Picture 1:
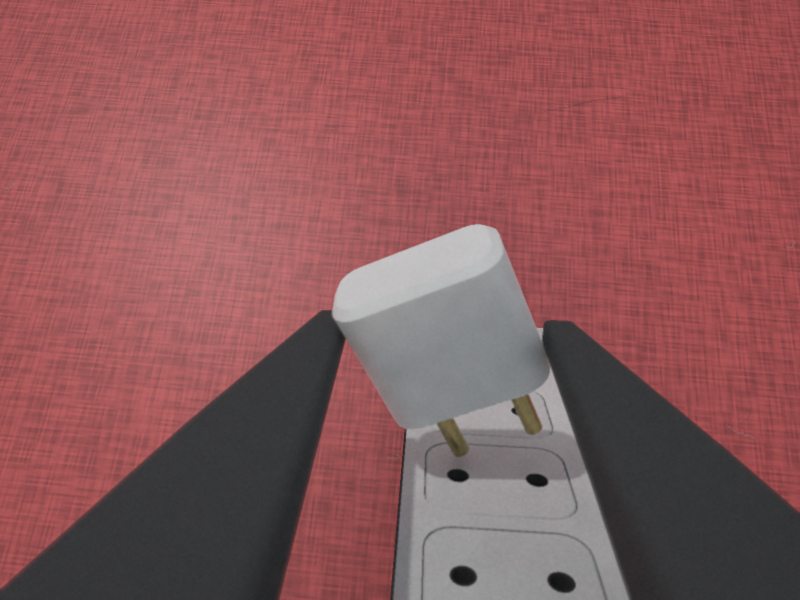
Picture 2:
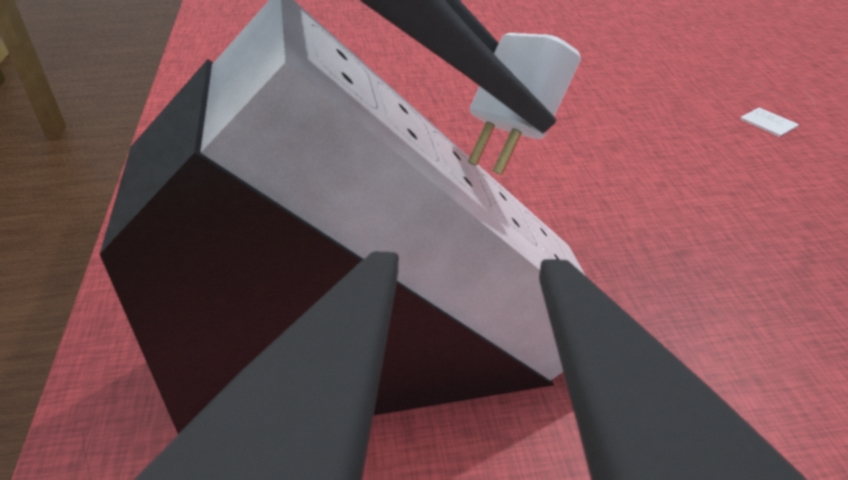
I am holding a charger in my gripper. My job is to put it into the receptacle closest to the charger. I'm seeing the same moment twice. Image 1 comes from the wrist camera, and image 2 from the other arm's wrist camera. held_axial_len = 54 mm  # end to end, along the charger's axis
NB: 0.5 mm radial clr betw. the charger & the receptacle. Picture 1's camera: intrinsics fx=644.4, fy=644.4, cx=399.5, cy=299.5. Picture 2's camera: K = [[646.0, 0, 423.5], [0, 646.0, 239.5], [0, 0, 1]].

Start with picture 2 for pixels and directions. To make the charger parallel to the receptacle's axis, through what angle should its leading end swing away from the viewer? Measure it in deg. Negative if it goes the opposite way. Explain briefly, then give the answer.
If it were straight, the charger would be seen about 79° from end-on
It's seen about 93° from end-on
Its tail end leans 93 - 79 = 14° away from the viewer, so its leading end points toward the viewer
So: 14
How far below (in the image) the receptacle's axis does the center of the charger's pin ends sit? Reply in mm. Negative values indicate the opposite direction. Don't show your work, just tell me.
6.0
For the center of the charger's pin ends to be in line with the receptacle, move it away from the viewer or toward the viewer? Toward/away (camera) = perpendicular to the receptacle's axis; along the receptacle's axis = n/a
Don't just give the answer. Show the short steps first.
Picture 2: leading end at x=484, y=168, receptacle at x=462, y=168
Picture 1: leading end at x=497, y=440, receptacle at x=497, y=477
Let g be the gap along the axis, d the offset away from picture 2's camera, and s the offset downward in picture 2
s ≈ 6.0 mm
In picture 2 it looks 6.6 mm out along the axis: 0.98 g + 0.21 d = 6.6
In picture 1 it looks -0.9 mm across the axis (right is positive): -0.89 d + 0.45 s = -0.9
Solving: g = 5.9 mm, d = 4.0 mm
So: toward
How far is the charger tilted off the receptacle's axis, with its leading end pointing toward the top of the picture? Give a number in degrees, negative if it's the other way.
-25
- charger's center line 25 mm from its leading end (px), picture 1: x=461, y=368
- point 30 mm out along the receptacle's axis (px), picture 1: x=508, y=366
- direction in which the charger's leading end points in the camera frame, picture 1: [0.40, 0.77, 0.50]
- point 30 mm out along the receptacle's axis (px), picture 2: x=519, y=118
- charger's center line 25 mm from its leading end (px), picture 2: x=510, y=111
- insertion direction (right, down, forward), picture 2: [-0.72, 0.61, 0.33]
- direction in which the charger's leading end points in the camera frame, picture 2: [-0.42, 0.90, 0.09]
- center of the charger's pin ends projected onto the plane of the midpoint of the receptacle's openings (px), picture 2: x=473, y=178
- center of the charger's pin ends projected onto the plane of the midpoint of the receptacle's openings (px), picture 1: x=495, y=460
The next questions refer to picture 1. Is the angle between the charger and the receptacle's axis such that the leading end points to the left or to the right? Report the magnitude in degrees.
23 degrees right
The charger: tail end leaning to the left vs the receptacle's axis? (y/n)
yes
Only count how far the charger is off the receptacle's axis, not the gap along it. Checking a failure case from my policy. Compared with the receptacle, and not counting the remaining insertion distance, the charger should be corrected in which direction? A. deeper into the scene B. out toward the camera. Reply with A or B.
B
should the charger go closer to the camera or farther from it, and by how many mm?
closer to the camera, 7.1 mm
